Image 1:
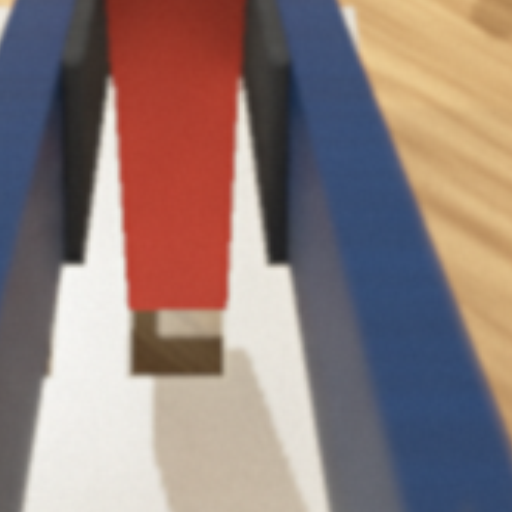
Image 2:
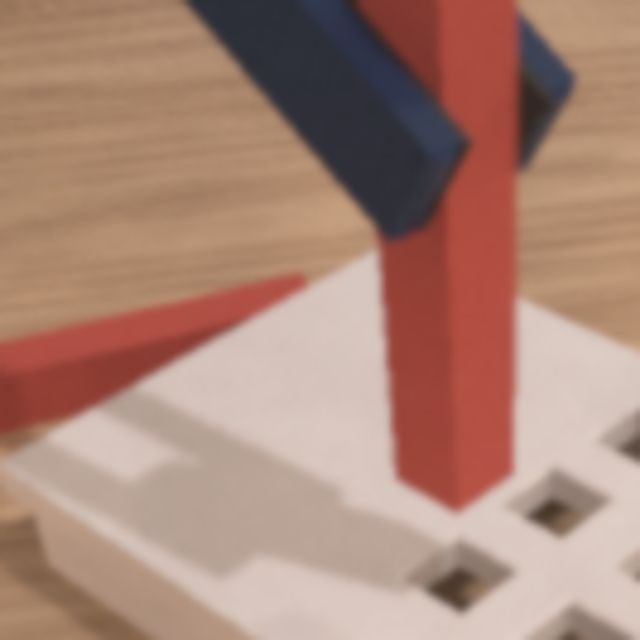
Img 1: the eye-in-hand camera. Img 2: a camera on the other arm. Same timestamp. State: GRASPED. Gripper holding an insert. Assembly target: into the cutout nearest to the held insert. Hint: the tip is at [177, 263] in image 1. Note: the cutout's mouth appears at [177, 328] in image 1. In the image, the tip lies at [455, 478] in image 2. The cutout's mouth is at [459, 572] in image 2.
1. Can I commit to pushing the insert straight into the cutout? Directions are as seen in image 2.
Yes. It's lined up and straight, so guide it straight in.
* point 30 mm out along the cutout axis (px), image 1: [177, 201]
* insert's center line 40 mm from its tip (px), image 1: [176, 54]
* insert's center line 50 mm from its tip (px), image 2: [441, 107]
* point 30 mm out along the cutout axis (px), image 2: [452, 393]
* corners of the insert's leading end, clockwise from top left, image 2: [394, 481], [453, 442], [516, 475], [457, 517]
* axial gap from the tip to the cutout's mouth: 16.5 mm
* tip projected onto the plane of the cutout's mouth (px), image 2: [458, 572]
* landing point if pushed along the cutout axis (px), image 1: [177, 328]

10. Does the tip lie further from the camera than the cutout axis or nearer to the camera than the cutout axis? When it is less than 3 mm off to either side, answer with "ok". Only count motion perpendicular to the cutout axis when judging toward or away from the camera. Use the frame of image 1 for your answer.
ok

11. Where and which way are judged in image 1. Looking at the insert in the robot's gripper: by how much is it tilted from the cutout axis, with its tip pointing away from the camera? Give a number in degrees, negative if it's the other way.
0
